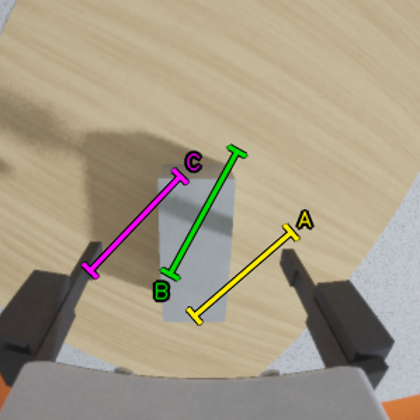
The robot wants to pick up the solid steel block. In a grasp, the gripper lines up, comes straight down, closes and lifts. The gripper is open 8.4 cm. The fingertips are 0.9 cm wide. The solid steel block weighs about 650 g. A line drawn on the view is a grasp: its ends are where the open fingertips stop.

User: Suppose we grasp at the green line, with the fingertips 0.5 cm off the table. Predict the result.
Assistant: A finger hits the solid steel block on the way in.
